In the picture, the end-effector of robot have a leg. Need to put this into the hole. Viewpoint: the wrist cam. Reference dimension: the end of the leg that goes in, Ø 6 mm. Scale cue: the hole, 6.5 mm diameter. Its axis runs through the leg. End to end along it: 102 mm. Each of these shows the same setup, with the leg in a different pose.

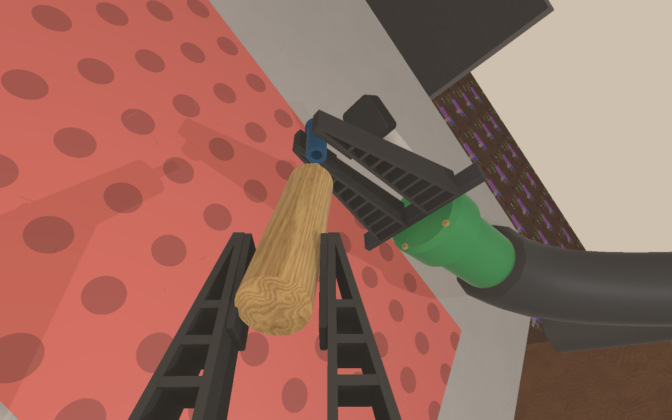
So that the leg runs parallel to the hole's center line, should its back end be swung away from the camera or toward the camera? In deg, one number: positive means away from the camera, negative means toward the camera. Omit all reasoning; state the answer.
+21

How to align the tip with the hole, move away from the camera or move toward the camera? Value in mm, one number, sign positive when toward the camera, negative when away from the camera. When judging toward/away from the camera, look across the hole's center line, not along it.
-4.0

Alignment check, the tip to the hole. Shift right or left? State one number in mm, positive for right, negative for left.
-0.1
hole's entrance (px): (316, 155)
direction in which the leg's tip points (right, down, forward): [0.05, -0.45, 0.89]
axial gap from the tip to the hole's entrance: 14.9 mm

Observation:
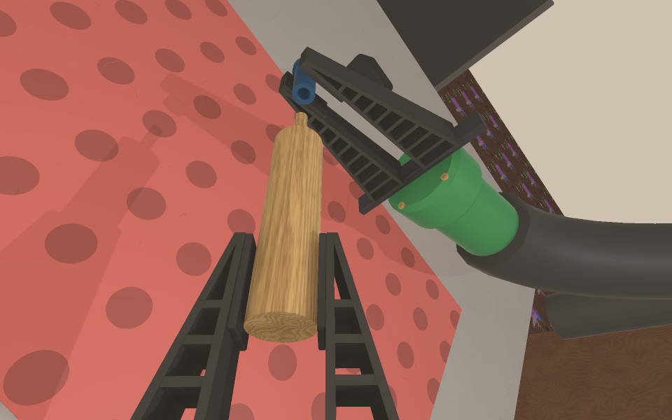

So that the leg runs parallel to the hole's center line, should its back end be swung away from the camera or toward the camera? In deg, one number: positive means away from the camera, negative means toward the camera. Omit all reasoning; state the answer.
0

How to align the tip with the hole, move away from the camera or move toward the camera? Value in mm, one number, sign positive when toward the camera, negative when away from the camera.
0.0

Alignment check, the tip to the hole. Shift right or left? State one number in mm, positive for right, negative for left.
0.0
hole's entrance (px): (303, 94)
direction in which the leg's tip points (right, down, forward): [-0.01, -0.74, 0.68]
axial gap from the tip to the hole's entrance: 20.8 mm

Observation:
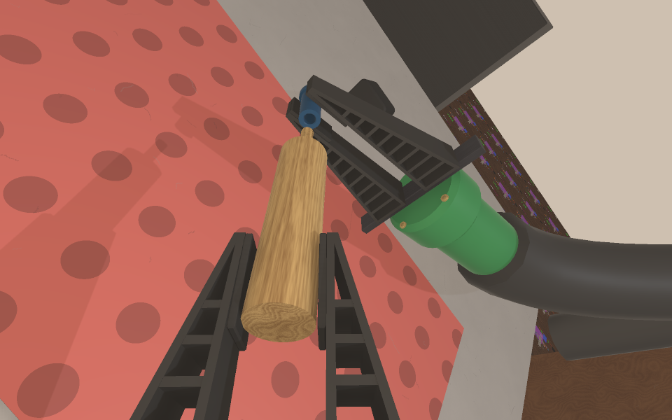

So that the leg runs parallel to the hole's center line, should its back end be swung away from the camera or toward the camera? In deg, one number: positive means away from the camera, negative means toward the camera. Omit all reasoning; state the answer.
+3

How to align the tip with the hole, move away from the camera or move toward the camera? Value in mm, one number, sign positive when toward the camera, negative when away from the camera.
-5.2
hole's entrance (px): (309, 119)
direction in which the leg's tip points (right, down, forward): [0.01, -0.66, 0.75]
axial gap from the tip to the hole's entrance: 20.6 mm

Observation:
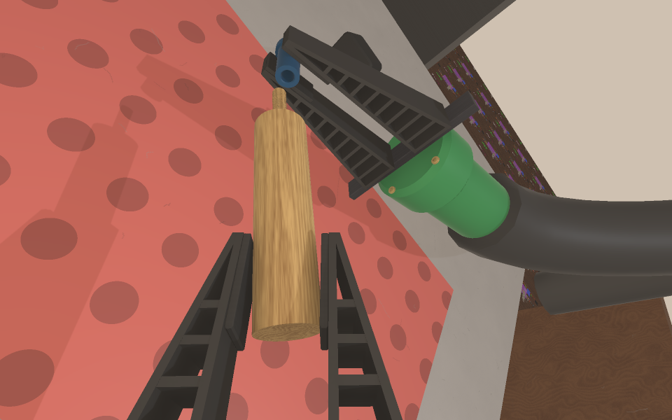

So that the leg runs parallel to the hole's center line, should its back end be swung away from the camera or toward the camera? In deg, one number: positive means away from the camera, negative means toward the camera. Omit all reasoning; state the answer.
-6

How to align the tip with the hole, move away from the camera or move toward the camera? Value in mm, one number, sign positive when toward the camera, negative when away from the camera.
-3.8

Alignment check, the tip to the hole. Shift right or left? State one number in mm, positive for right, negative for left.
+3.1
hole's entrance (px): (287, 76)
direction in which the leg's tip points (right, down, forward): [-0.11, -0.84, 0.53]
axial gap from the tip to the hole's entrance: 20.6 mm

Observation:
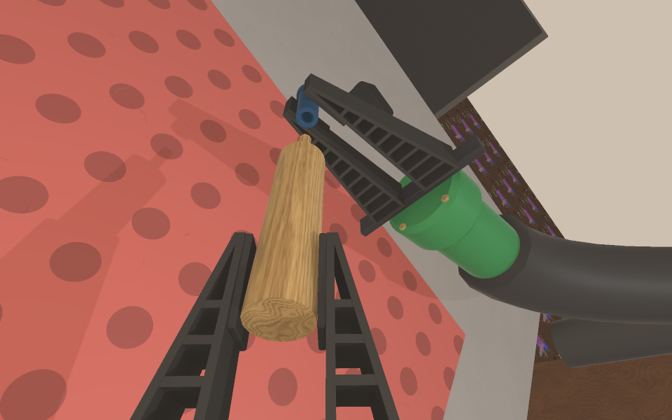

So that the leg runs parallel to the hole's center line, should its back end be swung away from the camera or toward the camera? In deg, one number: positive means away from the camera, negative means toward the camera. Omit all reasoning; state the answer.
+5

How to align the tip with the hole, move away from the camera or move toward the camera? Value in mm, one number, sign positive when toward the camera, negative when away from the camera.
+1.3

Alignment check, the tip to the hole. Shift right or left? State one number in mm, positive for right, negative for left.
-0.2
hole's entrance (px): (307, 117)
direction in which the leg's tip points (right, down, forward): [0.00, -0.62, 0.78]
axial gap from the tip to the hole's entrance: 18.7 mm

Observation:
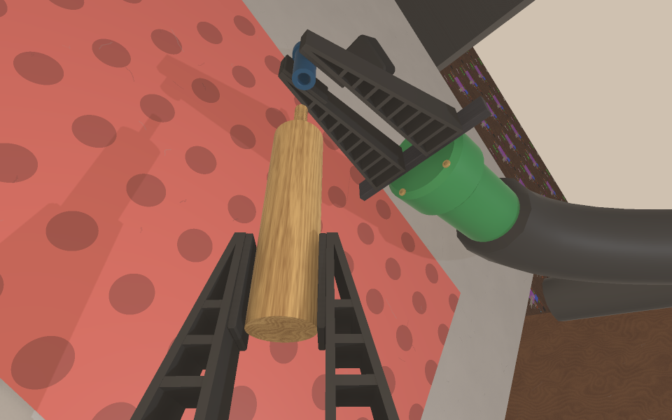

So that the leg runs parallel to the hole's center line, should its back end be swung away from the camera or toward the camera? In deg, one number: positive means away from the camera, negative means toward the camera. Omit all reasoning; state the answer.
0

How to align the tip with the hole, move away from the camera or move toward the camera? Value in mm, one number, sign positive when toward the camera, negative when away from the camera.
+1.6

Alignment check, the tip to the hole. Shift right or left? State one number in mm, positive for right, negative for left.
-0.2
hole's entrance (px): (303, 79)
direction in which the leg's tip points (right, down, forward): [-0.01, -0.77, 0.63]
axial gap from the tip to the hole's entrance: 22.8 mm

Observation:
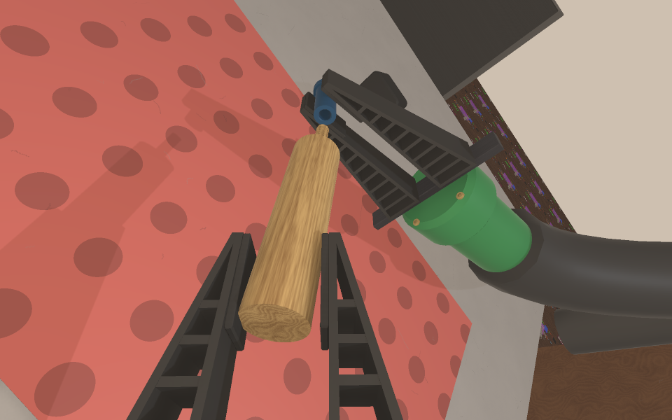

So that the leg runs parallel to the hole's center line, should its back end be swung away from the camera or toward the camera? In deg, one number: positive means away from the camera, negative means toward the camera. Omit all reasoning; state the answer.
+3

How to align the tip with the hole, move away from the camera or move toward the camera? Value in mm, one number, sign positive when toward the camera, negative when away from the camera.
-3.4

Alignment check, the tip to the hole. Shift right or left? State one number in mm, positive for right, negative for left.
+0.6
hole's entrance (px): (324, 115)
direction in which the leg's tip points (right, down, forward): [0.10, -0.67, 0.73]
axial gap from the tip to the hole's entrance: 18.0 mm

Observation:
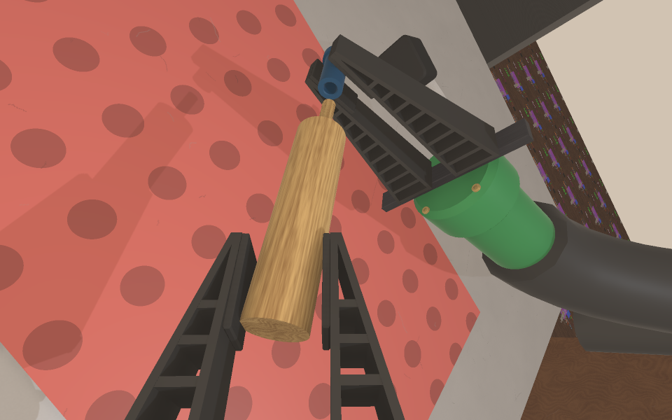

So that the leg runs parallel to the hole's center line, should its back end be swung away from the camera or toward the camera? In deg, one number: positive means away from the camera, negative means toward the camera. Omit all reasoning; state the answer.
0

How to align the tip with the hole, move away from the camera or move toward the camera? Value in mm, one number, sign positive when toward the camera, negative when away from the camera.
-0.5

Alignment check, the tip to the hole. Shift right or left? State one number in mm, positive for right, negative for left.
-1.2
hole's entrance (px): (330, 88)
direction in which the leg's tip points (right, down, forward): [0.14, -0.79, 0.59]
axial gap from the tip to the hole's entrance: 11.9 mm
